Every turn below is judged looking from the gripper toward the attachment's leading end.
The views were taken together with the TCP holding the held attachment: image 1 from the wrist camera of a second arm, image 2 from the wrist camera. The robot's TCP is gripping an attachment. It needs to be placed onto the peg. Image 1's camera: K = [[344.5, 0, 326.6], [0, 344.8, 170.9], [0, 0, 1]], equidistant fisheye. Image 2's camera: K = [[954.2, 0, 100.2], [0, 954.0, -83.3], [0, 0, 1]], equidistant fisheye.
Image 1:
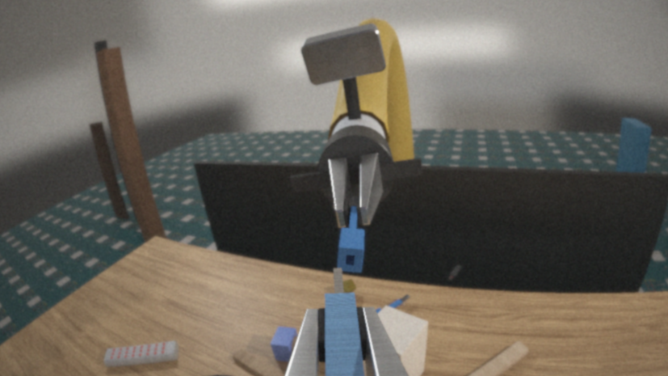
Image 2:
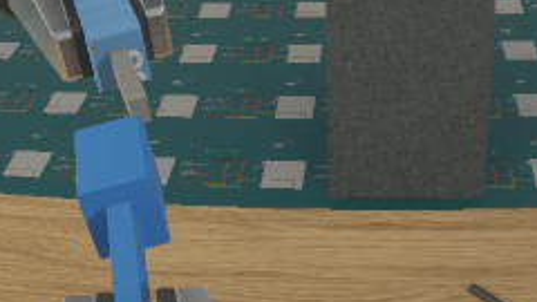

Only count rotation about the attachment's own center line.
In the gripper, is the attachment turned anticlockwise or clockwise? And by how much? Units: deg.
anticlockwise, 13 deg
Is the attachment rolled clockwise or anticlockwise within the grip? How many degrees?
anticlockwise, 13 deg
